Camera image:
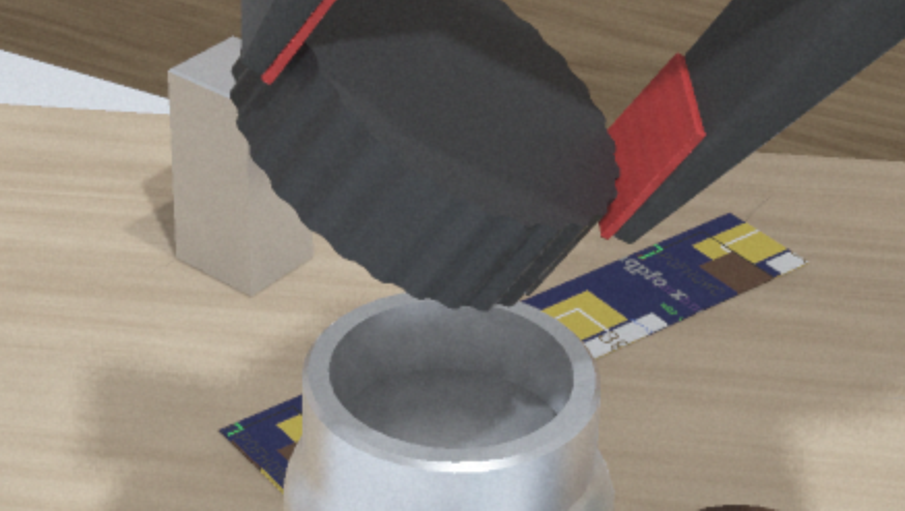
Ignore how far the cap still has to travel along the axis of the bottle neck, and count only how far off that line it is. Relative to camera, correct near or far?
Far

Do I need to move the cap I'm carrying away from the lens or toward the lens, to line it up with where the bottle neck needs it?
I need to move it away from the lens.

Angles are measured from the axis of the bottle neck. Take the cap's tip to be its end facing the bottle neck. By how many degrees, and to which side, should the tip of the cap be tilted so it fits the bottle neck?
33° to the right

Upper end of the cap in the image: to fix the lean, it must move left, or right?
left

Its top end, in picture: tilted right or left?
right

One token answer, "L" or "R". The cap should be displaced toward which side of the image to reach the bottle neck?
R

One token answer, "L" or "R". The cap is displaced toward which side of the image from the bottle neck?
L

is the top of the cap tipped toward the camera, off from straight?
yes

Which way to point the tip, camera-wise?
Toward the camera.
